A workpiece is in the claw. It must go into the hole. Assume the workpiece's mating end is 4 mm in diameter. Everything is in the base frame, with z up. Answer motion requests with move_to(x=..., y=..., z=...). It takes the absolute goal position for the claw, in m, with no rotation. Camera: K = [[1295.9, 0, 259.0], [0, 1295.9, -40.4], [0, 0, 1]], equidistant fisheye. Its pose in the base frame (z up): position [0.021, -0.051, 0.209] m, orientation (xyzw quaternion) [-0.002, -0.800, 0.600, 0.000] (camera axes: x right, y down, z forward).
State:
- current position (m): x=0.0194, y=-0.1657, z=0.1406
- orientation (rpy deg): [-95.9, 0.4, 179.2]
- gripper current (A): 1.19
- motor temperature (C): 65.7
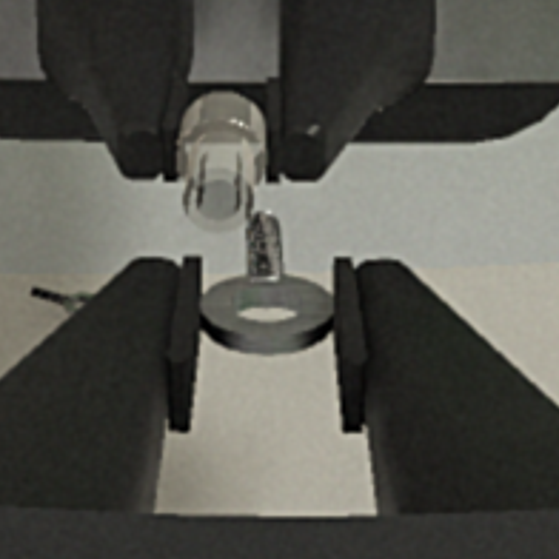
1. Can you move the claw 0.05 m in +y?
move_to(x=0.0194, y=-0.1157, z=0.1406)

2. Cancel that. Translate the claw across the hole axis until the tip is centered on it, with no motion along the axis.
move_to(x=0.0245, y=-0.1659, z=0.1434)
